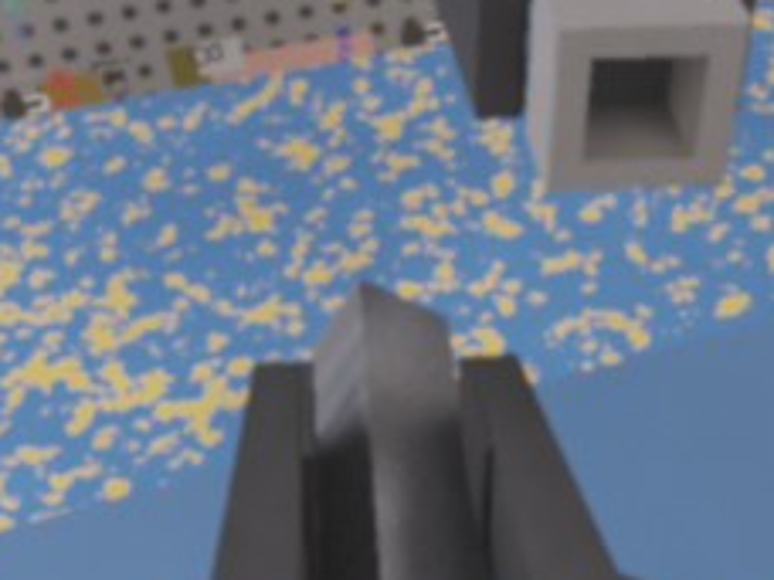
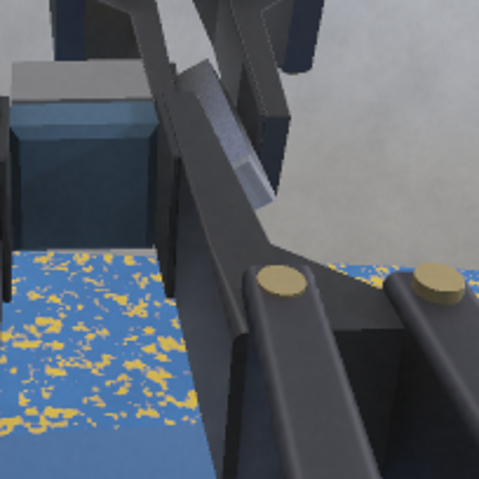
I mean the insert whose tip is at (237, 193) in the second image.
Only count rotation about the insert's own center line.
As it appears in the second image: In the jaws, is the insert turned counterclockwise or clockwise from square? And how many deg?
30° counterclockwise
